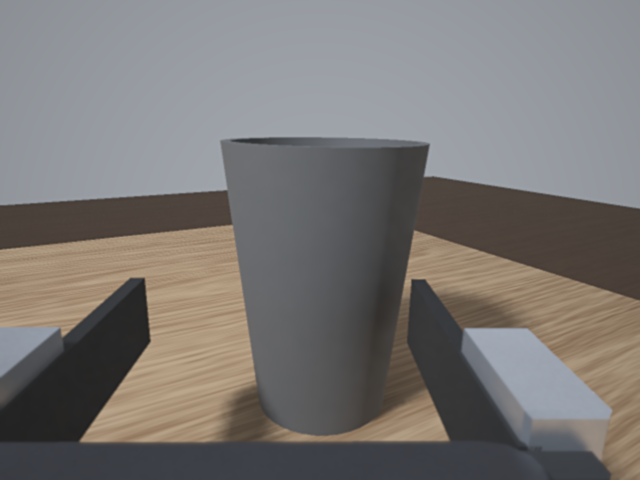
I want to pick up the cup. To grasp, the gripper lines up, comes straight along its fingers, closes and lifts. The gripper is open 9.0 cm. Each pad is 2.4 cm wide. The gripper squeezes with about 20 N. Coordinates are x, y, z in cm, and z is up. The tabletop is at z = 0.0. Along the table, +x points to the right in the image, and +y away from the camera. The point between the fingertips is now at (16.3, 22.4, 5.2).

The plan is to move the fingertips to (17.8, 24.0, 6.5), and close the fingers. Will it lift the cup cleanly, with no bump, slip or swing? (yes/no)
yes
